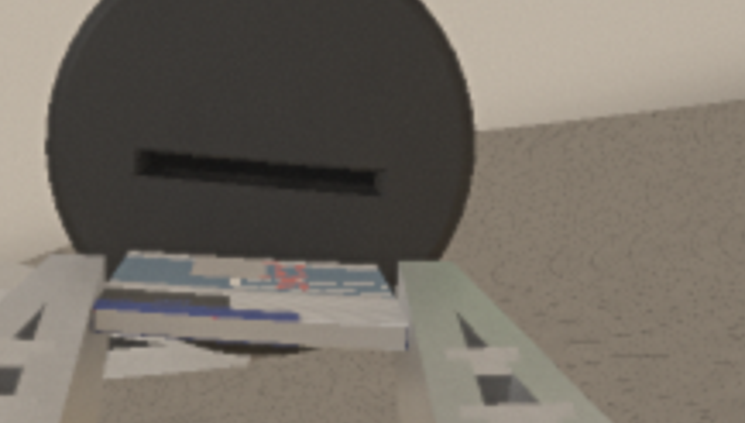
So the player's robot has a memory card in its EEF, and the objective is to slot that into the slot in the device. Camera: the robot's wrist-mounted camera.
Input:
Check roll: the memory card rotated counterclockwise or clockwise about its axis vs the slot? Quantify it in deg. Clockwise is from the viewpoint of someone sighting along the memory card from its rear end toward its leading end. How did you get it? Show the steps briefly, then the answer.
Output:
Across its leading end, its midline runs from [129, 261] to [375, 275]
Matched to the slot, that would run from [129, 258] to [375, 279]
So it's rolled about 2° counterclockwise
Answer: Counterclockwise, 2 degrees
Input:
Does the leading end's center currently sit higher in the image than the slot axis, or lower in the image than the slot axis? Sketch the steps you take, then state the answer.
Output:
Leading end at [252, 269], slot at [259, 174]
Gap along the axis ≈ 2.8 mm
Pushed straight in, it lands at [253, 265]
Its miss has a component of 90.8 px down in the image
Scale that way ≈ 9.98 px/mm
Offset = 90.8 / 9.98 = 9.1 mm
Answer: Lower
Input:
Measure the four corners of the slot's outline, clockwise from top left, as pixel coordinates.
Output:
[138, 150], [384, 172], [381, 197], [136, 175]
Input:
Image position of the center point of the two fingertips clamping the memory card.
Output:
[250, 307]
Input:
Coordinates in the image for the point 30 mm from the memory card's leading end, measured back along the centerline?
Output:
[250, 325]
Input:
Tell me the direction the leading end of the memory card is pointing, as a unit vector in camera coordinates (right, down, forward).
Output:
[0.02, 0.12, 0.99]
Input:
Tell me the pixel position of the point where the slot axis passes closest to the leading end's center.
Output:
[259, 177]
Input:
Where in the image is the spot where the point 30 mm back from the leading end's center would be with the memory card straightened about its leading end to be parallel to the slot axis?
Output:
[242, 327]
